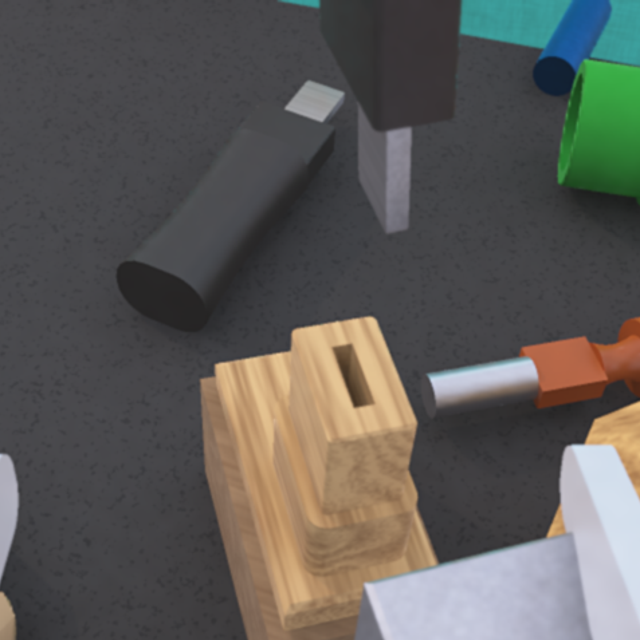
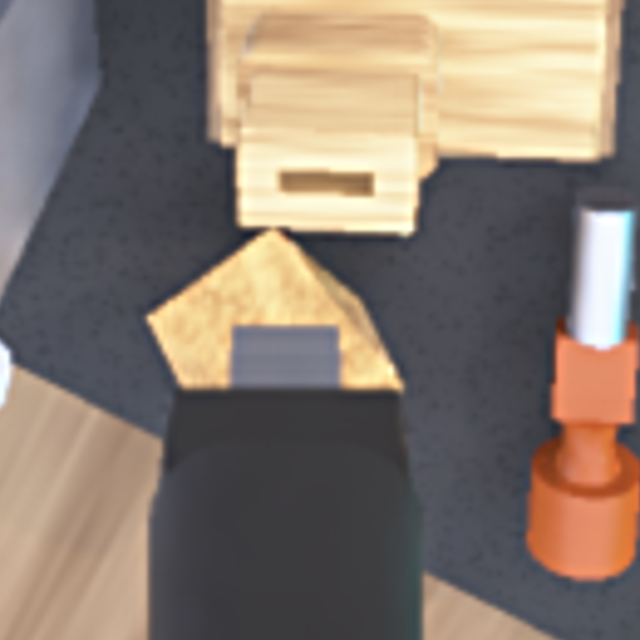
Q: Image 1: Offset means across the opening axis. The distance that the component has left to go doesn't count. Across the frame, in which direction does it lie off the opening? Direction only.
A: right
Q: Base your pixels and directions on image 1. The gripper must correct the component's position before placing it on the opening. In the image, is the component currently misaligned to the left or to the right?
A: To the right
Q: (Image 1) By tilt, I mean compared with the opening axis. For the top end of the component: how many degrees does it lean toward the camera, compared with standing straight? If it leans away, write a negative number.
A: -4°
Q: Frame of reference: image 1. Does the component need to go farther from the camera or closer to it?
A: Farther from the camera, by 1 mm.
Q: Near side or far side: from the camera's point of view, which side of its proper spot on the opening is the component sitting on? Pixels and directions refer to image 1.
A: Near side
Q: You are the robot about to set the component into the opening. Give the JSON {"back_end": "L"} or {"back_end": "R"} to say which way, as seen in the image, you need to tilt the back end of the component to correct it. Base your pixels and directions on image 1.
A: {"back_end": "R"}
